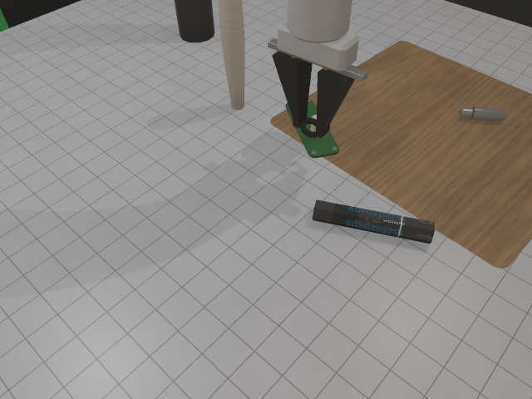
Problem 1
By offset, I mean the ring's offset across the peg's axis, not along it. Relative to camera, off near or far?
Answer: Near

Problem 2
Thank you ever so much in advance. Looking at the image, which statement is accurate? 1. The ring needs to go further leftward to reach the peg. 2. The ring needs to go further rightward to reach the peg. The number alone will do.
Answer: 2

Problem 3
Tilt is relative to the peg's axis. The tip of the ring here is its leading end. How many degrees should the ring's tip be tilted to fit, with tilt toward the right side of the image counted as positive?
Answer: 16°

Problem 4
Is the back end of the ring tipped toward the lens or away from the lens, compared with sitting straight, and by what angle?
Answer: Toward the lens, 10°

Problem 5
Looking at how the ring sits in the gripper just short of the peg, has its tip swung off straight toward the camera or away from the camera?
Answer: Its tip has swung 10° away from the camera.

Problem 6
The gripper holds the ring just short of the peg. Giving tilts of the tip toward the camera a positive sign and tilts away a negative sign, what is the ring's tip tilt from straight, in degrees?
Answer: -10°
